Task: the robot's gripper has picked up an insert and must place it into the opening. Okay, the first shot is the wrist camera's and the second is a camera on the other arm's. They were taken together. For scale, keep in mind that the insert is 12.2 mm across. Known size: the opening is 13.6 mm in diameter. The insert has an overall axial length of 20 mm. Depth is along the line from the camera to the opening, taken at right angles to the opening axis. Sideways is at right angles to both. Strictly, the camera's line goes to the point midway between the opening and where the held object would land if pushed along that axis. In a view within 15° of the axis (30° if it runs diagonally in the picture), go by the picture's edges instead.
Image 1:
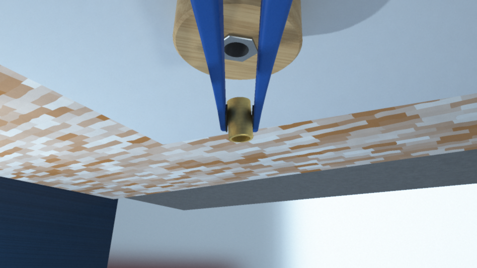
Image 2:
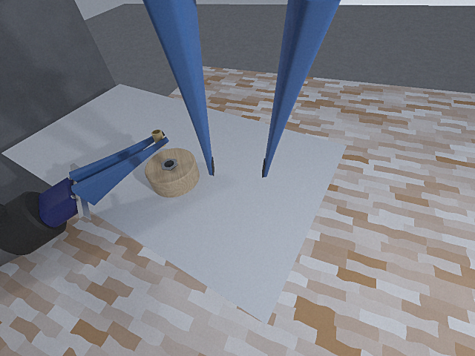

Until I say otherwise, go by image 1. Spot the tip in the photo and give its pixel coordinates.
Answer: (238, 102)

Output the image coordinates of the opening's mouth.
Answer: (236, 50)

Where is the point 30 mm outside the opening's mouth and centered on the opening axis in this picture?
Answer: (234, 99)

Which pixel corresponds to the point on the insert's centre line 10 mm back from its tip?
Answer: (239, 120)

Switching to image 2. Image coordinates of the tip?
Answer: (161, 145)

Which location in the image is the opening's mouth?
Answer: (169, 163)

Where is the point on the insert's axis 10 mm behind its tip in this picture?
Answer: (158, 138)

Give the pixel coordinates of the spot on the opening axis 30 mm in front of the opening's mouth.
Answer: (162, 147)

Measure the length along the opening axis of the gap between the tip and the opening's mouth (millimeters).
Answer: 31.4 mm

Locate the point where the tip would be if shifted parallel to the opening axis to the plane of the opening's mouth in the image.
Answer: (168, 162)

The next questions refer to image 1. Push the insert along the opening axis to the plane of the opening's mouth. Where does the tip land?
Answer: (240, 50)

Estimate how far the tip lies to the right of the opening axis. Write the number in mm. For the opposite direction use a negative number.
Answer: 2.3

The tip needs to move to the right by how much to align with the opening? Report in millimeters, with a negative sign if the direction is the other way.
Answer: -2.3

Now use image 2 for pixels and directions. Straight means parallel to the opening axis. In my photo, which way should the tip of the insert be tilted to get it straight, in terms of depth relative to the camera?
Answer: Away from the camera

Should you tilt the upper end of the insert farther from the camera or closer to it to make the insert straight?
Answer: closer

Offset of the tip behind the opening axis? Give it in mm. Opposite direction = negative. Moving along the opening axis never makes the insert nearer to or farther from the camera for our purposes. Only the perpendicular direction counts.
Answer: 2.3
